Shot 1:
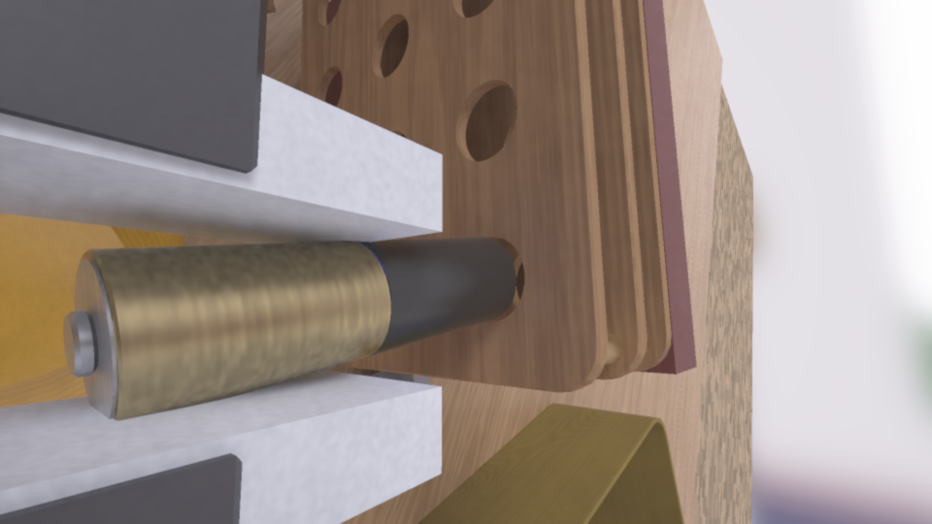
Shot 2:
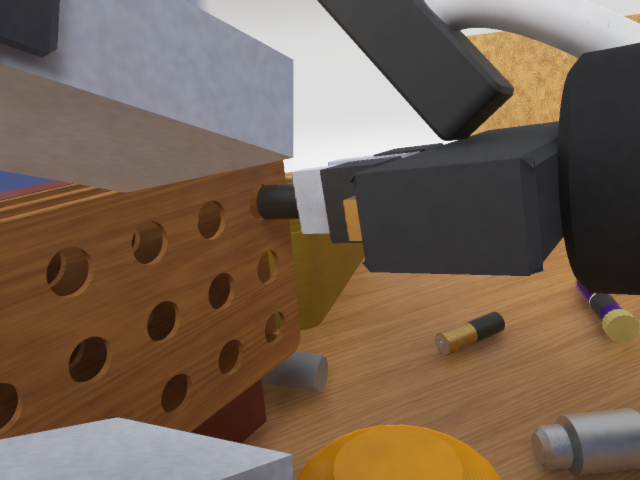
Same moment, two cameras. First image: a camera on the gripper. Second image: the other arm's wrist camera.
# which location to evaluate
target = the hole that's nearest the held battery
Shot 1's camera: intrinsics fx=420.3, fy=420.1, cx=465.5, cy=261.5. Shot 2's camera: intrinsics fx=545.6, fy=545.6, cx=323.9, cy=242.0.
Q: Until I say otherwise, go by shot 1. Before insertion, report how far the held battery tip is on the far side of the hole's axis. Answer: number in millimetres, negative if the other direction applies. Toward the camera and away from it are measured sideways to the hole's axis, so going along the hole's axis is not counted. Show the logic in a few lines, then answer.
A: Shot 1: tip at x=481, y=278, hole at x=490, y=279
Shot 2: tip at x=265, y=202, hole at x=261, y=202
Let g be the gap along the axis, d the offset away from shot 1's camera, and s the offset downward in shot 1
s ≈ 0.0 mm
In shot 1 it looks 1.4 mm out along the axis: 0.65 g + 0.76 d = 1.4
In shot 2 it looks 0.0 mm across the axis (down is positive): 0.99 d - 0.17 s = 0.0
Solving: g = 2.2 mm, d = 0.0 mm
=> 0.0
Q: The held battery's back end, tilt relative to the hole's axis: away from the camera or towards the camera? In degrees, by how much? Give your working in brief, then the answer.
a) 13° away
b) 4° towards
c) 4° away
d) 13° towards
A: If it were straight, the held battery would be seen about 42° from end-on
It's seen about 38° from end-on
Its back end leans 42 - 38 = 4° towards the camera, so its tip points away from the camera
=> b
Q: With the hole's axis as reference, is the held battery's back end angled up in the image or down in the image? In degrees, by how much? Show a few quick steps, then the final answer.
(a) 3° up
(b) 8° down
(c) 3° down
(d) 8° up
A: Tip at x=481, y=278
50 mm back along its center line: x=91, y=341
If it were straight, that would be at x=84, y=252
The difference has a component of 85.3 px down in the image
At about 12.5 px/mm, that's 85.3 / 12.5 = 6.8 mm
Its back end leans asin(6.8 / 50) = 8° that way, so its tip points up in the image
=> b
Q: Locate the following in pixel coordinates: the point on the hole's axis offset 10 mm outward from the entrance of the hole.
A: x=448, y=276
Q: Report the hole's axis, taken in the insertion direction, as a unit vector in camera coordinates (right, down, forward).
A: [0.69, 0.07, 0.72]
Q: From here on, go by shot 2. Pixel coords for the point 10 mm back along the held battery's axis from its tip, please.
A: x=286, y=201
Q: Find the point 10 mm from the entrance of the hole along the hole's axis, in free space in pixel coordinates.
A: x=280, y=203
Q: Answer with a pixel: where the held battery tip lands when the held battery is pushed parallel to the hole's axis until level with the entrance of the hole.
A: x=261, y=202
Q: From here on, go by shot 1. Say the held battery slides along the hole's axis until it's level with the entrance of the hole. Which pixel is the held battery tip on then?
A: x=490, y=279
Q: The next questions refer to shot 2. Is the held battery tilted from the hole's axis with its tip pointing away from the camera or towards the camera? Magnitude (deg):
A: Towards, 7°
